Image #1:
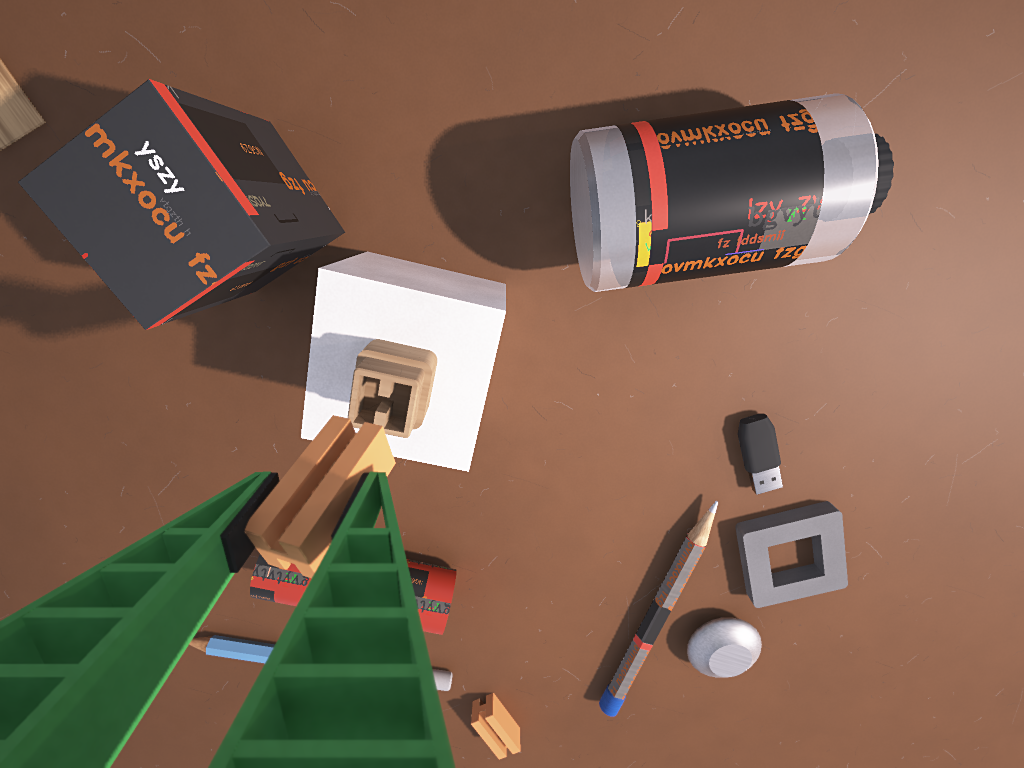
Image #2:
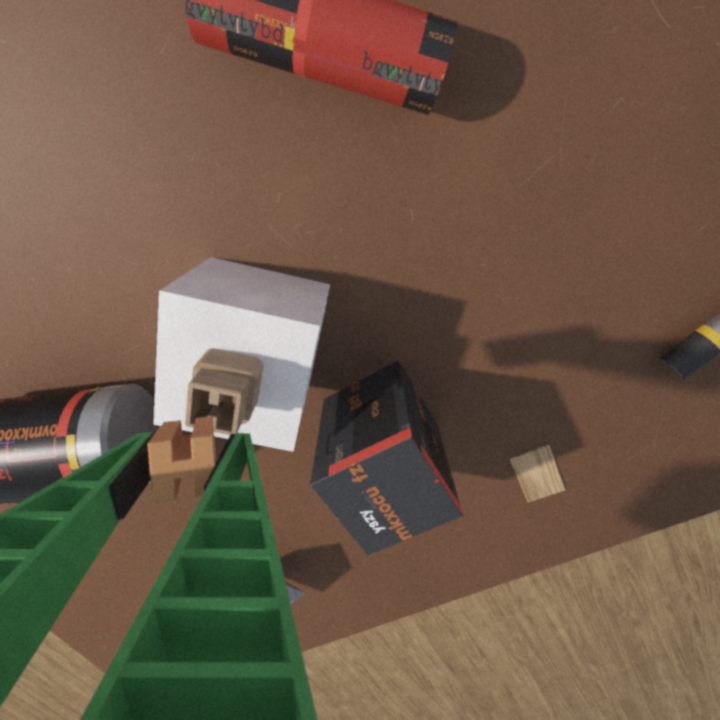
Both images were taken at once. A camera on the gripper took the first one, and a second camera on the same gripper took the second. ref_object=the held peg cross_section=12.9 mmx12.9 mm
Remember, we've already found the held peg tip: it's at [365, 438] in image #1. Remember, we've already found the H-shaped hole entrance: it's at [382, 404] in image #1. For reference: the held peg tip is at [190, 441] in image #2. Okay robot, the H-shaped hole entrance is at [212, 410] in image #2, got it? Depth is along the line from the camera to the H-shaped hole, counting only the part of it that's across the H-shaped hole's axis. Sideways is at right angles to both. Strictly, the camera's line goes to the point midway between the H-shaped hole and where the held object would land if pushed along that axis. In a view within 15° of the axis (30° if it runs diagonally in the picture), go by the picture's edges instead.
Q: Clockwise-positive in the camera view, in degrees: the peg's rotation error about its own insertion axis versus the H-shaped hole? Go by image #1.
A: -13°
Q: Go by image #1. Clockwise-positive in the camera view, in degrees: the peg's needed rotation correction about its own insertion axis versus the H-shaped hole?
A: 13°
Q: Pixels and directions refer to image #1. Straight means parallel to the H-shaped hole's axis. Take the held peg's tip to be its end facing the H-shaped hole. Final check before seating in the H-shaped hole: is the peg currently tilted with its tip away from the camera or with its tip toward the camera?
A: It is tilted with its tip 30° toward the camera.
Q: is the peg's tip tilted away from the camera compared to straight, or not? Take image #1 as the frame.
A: no
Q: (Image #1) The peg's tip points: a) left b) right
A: b
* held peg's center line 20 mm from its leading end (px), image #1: [315, 510]
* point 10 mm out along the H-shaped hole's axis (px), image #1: [372, 419]
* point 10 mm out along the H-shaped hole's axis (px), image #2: [202, 428]
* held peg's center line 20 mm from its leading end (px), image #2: [186, 457]
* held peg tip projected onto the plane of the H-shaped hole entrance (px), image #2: [211, 407]
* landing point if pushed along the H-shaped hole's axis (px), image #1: [383, 408]
